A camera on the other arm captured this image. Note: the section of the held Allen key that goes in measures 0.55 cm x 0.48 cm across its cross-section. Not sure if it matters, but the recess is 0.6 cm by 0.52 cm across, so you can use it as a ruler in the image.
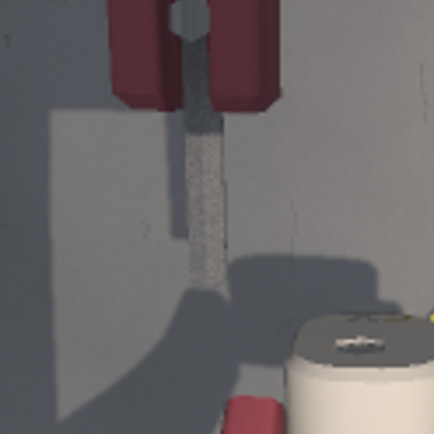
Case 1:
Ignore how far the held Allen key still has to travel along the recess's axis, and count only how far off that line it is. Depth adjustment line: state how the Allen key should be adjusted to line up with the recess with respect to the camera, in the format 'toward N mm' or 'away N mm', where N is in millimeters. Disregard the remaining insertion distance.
toward 28.7 mm
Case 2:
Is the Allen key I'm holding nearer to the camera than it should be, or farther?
It's farther than it should be.
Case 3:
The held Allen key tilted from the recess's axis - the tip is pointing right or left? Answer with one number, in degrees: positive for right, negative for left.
-1
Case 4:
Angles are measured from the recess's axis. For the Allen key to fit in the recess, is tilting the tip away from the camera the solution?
Yes
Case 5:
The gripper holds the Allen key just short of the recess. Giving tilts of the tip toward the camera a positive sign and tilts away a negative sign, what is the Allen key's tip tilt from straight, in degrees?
+7°
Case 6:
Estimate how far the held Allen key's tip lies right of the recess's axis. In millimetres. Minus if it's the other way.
-18.6
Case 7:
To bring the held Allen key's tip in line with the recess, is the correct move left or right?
Right
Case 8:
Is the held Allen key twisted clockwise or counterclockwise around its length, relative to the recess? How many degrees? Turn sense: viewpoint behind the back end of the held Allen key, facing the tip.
Can't tell exactly from this view: somewhere between 24° clockwise and 16° counterclockwise. I'd look again from closer, or from another side.
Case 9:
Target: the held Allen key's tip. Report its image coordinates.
(209, 282)
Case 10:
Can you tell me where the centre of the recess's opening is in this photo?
(359, 346)
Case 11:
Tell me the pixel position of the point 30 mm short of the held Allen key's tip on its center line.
(201, 49)
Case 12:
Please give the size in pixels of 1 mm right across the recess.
8.5
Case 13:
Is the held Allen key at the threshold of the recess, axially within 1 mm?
Yes
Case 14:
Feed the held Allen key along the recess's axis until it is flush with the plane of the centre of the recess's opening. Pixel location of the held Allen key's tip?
(209, 285)
